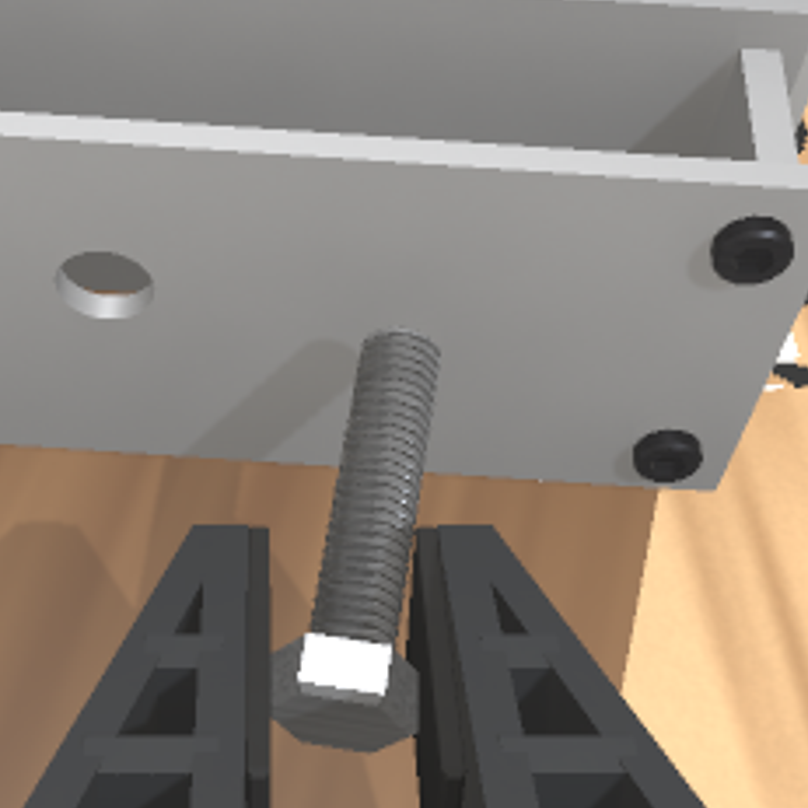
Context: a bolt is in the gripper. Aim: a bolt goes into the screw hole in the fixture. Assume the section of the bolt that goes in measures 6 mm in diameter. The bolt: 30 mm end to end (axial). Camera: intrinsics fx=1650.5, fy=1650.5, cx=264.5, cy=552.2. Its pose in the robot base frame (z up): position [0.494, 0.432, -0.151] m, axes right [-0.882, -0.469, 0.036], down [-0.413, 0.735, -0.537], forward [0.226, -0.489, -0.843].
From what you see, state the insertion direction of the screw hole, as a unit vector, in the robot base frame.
[0.42, -0.91, 0.00]
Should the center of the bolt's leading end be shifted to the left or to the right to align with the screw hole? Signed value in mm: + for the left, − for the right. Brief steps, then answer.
Tip at (401, 350), screw hole at (104, 286)
Gap along the axis ≈ 5.1 mm
Pushed straight in, it lands at (402, 296)
Its miss has a component of 297.6 px to the right
Scale that way ≈ 13.44 px/mm
Offset = 297.6 / 13.44 = 22.1 mm
=> 22.1
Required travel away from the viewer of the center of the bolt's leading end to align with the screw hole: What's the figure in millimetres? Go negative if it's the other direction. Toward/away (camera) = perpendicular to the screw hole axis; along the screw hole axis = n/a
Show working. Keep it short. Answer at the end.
Tip at (401, 350), screw hole at (104, 286)
Gap along the axis ≈ 5.1 mm
Pushed straight in, it lands at (402, 296)
Its miss has a component of 13.7 px toward the viewer
Scale that way ≈ 9.02 px/mm
Offset = 13.7 / 9.02 = 1.5 mm
=> 1.5
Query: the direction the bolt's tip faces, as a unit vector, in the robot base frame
[0.31, -0.95, 0.08]
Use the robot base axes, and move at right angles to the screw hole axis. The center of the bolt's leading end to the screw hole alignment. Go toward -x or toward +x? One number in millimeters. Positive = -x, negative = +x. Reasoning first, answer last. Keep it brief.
Move to the right ≈ -22.2 mm, along [-0.91, -0.42, -0.02]
Move away from the viewer ≈ 1.5 mm, along [0.02, 0.01, -1.00]
x: -22.2 × -0.91 + 1.5 × 0.02 = 20.2 mm
=> -20.2
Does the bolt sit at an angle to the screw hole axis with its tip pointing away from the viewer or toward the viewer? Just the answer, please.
toward
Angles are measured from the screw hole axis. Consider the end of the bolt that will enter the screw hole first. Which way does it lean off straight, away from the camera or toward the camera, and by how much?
Toward the camera, 5°
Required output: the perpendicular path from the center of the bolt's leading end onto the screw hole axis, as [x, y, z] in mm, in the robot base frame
[20.1, 9.3, -1.0]
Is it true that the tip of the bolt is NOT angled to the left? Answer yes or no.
yes
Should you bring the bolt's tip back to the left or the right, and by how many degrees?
The left, 7°
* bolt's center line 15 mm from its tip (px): (371, 528)
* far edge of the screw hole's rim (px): (106, 318)
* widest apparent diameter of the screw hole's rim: 101 px
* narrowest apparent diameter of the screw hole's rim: 66 px
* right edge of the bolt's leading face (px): (441, 357)
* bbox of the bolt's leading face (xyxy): [362, 325, 441, 373]
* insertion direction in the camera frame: [0.06, -0.84, 0.54]
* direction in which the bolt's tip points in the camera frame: [0.18, -0.87, 0.46]
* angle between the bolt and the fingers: 23 deg
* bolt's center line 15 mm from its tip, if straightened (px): (399, 521)
